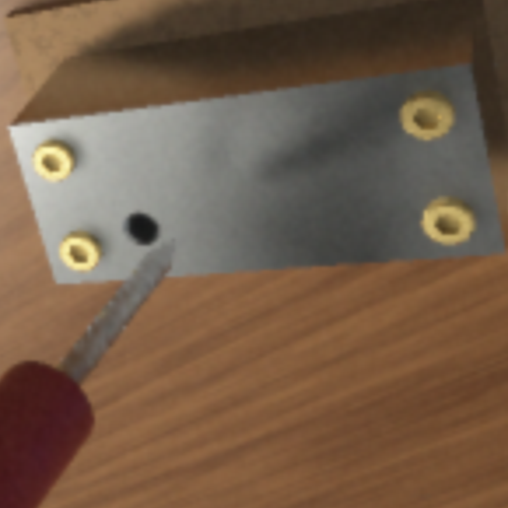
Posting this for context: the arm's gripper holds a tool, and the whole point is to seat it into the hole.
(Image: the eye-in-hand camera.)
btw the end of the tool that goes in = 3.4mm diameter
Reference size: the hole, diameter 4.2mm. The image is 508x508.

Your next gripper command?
Swing the tool's tail end 6.8° right and 3.8° to the near side, pivoting on its tip. Shift the tool 4.5 mm left and 6.9 mm to the far side. Then push it straight in.
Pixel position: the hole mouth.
(141, 229)
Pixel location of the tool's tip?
(174, 241)
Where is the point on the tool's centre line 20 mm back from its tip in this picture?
(111, 321)
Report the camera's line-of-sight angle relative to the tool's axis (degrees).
36.3
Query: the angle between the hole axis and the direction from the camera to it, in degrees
32.2
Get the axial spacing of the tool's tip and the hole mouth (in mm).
10.2
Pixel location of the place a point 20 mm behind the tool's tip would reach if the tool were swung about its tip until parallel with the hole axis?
(133, 324)
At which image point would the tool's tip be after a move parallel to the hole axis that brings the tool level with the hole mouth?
(191, 205)
